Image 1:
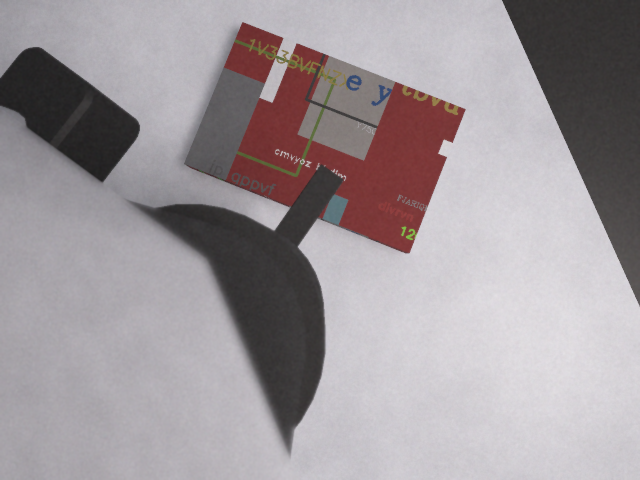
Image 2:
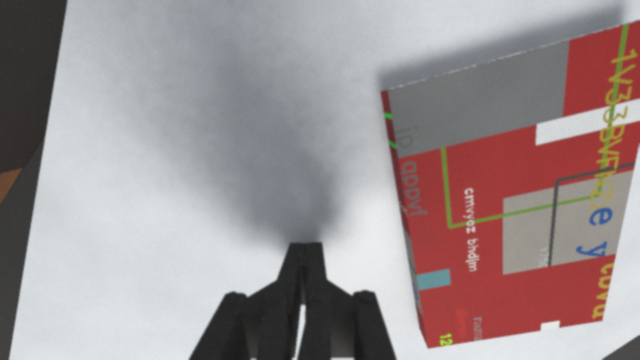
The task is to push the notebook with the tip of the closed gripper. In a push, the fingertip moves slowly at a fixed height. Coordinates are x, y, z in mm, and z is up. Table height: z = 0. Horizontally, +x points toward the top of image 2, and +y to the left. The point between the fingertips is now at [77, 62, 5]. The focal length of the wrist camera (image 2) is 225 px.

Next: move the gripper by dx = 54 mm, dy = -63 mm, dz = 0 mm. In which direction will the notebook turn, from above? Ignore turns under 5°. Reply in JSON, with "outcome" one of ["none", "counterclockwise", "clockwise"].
{"outcome": "clockwise"}

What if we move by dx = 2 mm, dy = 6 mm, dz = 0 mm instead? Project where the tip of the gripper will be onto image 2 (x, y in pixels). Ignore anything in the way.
[294, 258]

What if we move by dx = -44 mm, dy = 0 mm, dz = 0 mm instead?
[308, 326]

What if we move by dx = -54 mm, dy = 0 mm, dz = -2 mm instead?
[309, 335]

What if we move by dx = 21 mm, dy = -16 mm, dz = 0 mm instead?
[340, 224]
